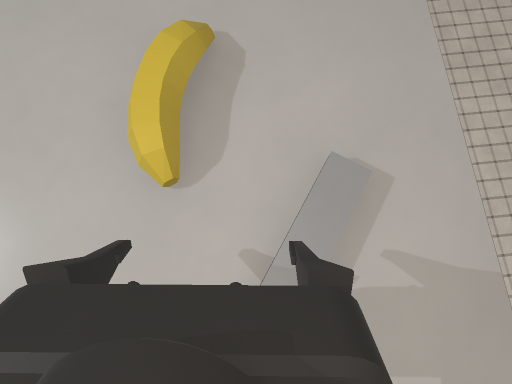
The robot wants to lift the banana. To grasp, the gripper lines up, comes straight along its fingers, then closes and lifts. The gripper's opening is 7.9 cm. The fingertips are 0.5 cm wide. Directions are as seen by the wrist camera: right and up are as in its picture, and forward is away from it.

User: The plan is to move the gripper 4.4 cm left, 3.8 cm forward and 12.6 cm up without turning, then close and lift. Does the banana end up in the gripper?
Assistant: No
